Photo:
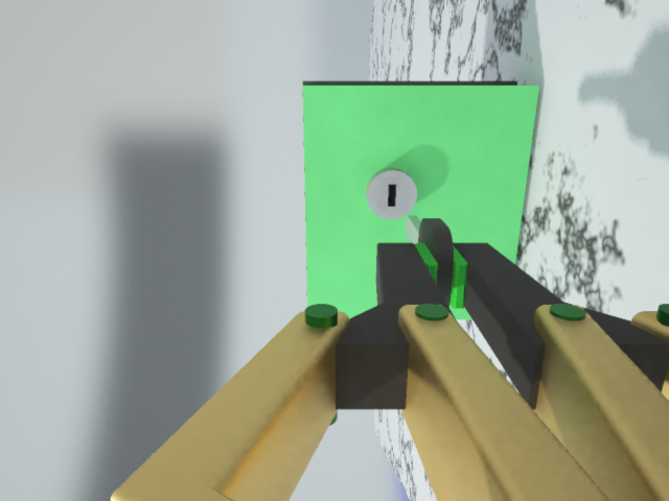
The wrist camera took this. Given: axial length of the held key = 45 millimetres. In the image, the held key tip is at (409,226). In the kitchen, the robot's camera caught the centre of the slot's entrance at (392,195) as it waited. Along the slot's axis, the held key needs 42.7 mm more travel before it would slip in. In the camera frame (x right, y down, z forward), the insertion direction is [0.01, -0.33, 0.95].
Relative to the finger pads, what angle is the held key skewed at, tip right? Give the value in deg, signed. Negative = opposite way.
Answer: 0
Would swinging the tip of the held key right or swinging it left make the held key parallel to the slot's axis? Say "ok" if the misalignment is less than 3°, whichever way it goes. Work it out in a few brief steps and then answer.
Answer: Tip at (409,226)
30 mm back along its center line: (428,258)
If it were straight, that would be at (428,261)
The difference has a component of 0.8 px right
At about 4.21 px/mm, that's 0.8 / 4.21 = 0.2 mm
Its tail end leans asin(0.2 / 30) = 0° that way
Answer: ok
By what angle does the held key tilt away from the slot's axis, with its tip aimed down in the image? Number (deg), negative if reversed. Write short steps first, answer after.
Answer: Tip at (409,226)
30 mm back along its center line: (428,258)
If it were straight, that would be at (428,261)
The difference has a component of 3.1 px up in the image
At about 3.95 px/mm, that's 3.1 / 3.95 = 0.8 mm
Its tail end leans asin(0.8 / 30) = 2° that way, so its tip points down in the image
Answer: +2
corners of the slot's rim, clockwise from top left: (388,184), (396,184), (395,206), (387,206)
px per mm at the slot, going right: 2.6
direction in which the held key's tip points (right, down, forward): [0.00, -0.30, 0.95]
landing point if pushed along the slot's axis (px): (393,195)
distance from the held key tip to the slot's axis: 0.6 mm
